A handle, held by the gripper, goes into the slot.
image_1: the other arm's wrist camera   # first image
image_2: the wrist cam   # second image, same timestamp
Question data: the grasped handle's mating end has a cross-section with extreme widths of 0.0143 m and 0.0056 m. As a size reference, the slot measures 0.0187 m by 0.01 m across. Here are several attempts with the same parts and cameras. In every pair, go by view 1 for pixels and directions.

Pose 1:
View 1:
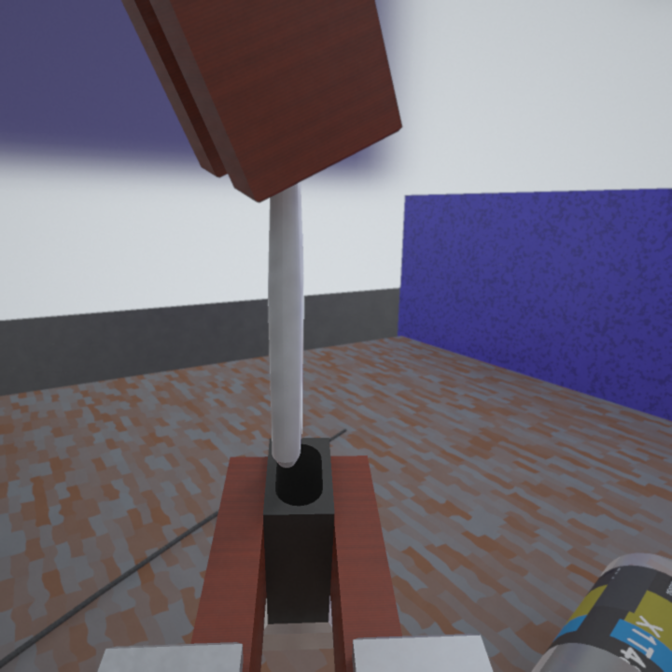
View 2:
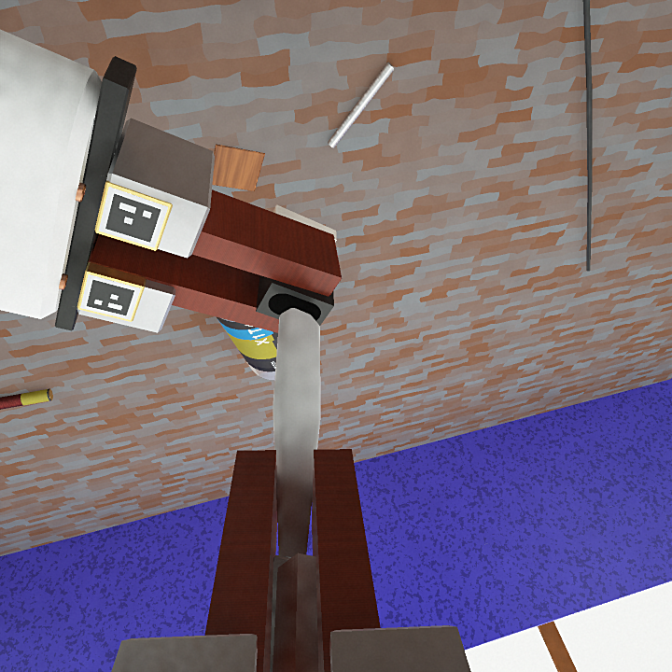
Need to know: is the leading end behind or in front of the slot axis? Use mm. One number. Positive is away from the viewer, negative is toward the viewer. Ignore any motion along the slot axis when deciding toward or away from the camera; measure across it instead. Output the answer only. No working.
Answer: 0.9
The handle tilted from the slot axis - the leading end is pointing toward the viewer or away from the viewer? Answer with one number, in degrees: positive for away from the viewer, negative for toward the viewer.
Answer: 0.1
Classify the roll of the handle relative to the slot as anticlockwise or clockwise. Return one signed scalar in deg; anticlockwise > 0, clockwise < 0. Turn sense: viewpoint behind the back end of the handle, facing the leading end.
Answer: -3.4
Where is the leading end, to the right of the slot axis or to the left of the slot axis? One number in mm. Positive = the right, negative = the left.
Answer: -2.4

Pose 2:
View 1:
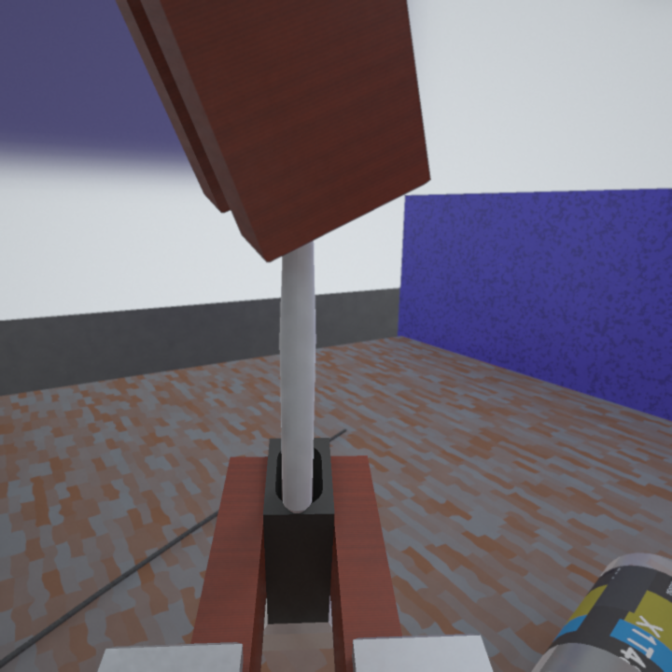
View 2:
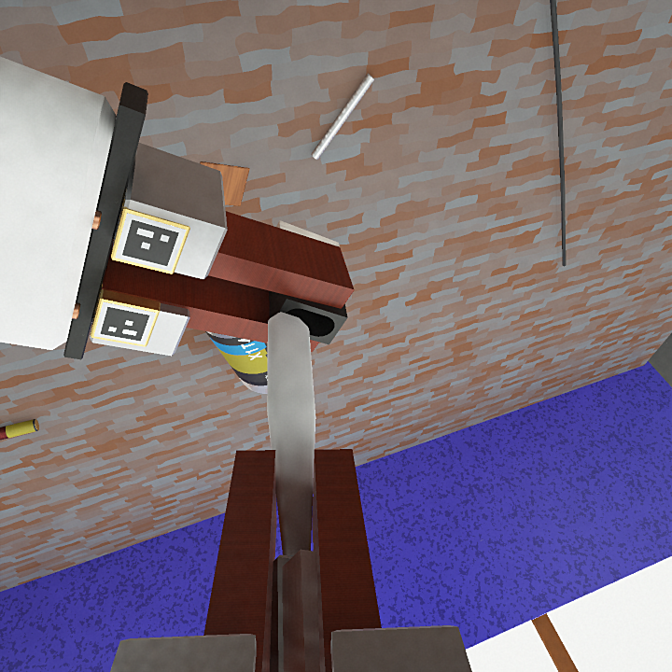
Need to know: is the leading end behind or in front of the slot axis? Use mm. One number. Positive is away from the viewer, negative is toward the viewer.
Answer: -7.8
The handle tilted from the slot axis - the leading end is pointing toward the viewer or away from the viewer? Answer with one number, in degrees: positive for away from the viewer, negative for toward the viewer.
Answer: 1.5
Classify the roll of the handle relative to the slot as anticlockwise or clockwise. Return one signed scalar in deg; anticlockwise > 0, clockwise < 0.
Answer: -0.8
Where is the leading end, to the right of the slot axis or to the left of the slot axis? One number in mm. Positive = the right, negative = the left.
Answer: -0.3

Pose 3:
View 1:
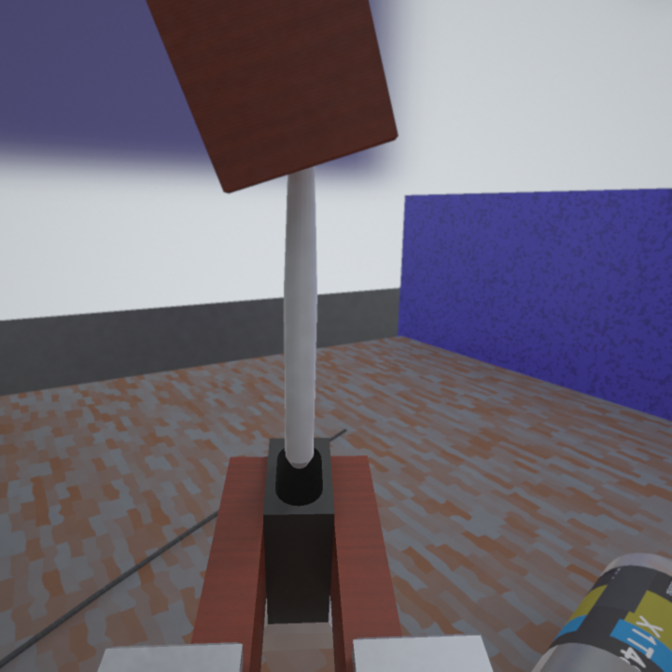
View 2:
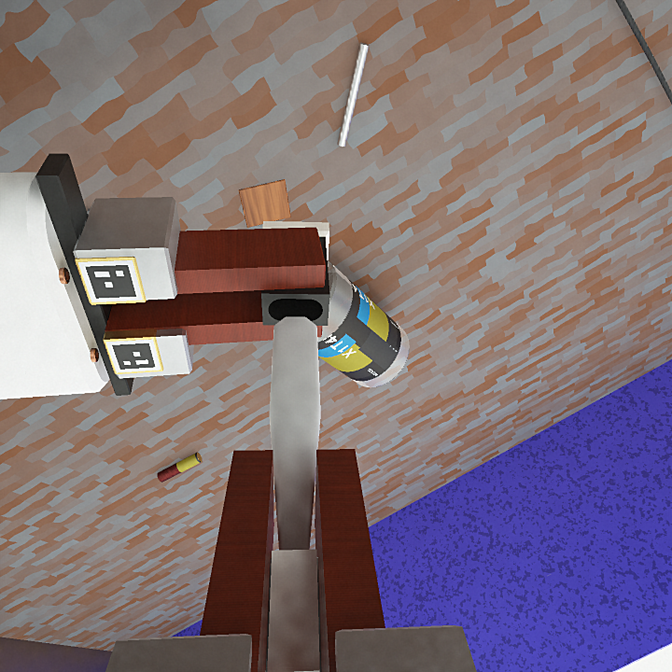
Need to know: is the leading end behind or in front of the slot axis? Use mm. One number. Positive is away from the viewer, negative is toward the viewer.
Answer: 0.0
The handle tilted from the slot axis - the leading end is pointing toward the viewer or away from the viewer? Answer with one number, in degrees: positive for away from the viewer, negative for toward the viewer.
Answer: 0.0
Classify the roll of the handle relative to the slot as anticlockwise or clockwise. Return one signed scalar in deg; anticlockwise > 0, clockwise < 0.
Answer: 0.0
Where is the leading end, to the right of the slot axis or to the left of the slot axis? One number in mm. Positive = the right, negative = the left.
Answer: 0.0

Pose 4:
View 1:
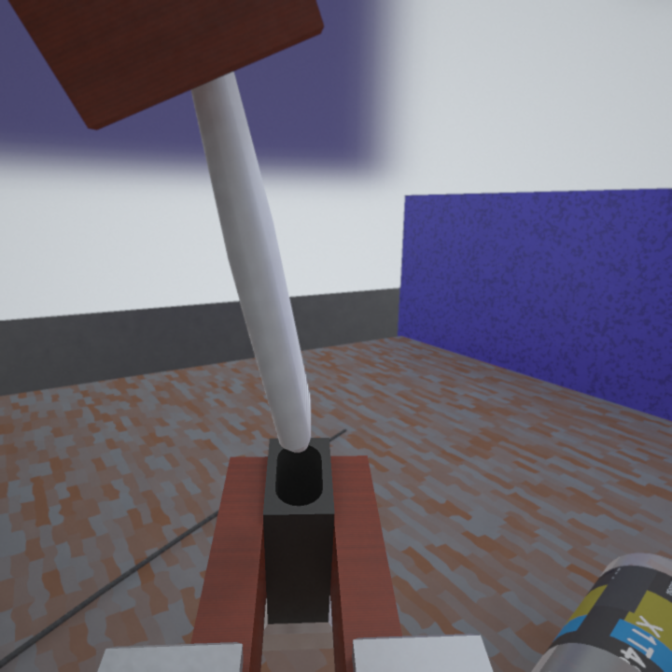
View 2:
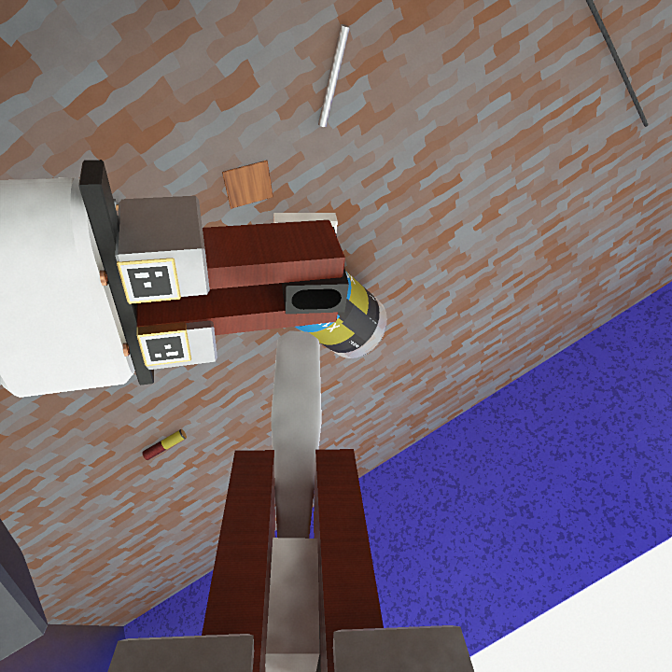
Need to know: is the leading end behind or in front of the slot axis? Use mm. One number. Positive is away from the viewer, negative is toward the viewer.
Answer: -8.6
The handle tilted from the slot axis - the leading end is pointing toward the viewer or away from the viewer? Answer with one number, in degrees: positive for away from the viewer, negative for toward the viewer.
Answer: 7.1
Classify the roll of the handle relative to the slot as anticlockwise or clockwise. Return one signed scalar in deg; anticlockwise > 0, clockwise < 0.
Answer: -1.4
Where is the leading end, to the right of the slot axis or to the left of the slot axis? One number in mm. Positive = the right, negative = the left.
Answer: -0.1

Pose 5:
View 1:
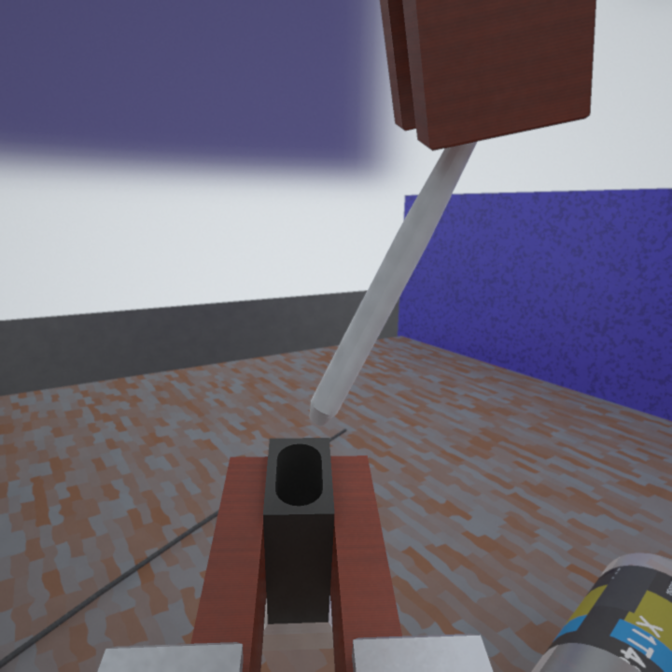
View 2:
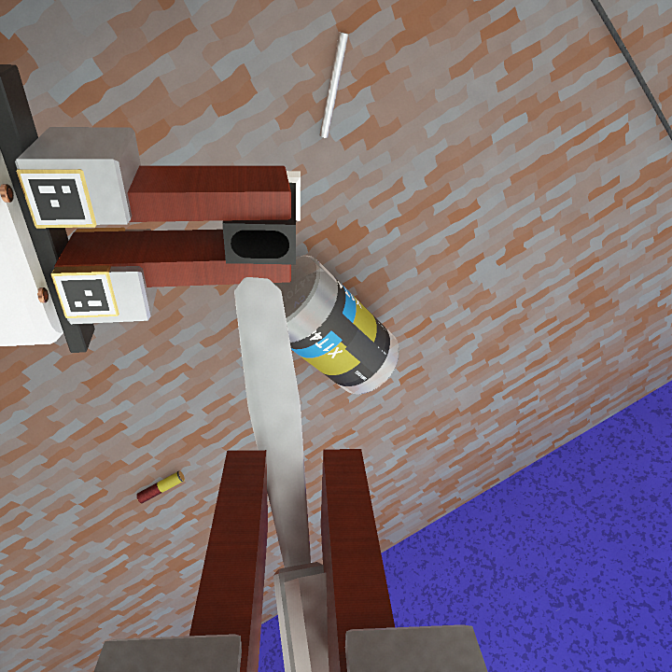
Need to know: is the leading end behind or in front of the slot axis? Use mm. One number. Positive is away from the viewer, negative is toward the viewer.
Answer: -0.2
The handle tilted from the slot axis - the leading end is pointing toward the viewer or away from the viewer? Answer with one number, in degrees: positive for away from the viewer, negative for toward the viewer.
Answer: -10.7
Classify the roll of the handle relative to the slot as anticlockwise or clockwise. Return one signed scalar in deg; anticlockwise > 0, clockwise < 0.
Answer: -17.8
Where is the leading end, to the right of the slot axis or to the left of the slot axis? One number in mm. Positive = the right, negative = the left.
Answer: 4.1
